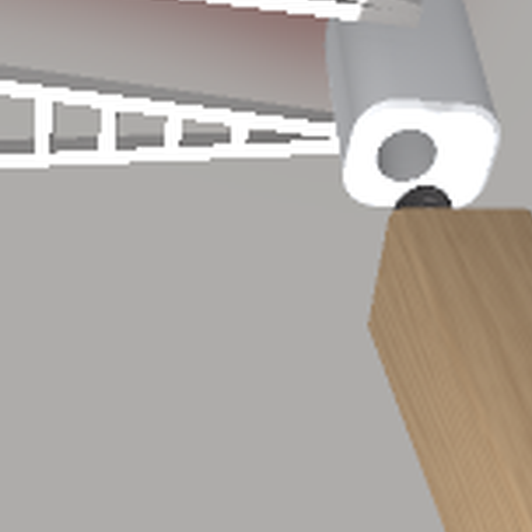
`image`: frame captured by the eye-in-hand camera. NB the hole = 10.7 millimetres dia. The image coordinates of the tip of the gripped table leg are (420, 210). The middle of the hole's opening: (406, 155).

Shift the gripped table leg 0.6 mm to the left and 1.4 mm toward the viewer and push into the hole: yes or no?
No. That move goes the wrong way. Tilt the gripped table leg's tail end 6° to the left and 3° away from the viewer, pivoting on its tip. Shift the gripped table leg 0.6 mm to the left and 1.4 mm away from the viewer. Then slide it straight in.

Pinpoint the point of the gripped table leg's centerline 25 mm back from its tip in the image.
(456, 293)

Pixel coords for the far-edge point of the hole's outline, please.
(411, 180)

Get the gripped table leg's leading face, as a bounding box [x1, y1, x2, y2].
[392, 184, 449, 235]

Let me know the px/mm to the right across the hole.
5.9

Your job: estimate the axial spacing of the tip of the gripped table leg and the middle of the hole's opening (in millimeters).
18.6

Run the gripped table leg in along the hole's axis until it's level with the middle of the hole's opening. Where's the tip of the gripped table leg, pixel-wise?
(408, 148)
